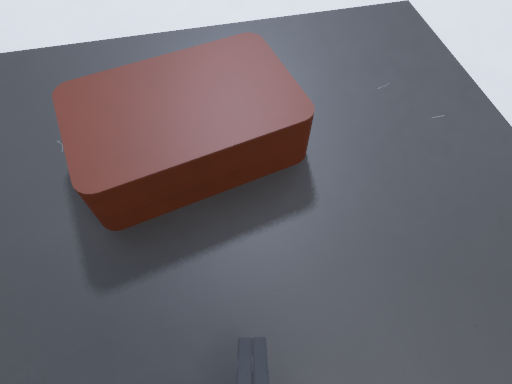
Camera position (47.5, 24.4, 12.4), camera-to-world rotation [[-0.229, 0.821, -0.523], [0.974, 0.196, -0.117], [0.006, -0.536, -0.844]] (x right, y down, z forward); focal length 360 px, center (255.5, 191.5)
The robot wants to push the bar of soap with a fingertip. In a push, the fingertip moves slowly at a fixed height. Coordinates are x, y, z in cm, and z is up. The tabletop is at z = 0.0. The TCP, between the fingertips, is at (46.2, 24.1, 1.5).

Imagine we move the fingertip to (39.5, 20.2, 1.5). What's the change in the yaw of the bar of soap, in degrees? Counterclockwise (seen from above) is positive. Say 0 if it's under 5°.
0

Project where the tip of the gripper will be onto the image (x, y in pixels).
(194, 150)

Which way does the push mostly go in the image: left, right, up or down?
up

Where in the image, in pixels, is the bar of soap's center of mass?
(187, 123)

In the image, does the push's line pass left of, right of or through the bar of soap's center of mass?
Through it

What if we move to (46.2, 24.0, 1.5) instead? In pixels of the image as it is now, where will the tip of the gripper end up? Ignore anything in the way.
(249, 361)

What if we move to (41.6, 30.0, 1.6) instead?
(462, 254)

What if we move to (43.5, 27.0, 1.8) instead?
(368, 289)
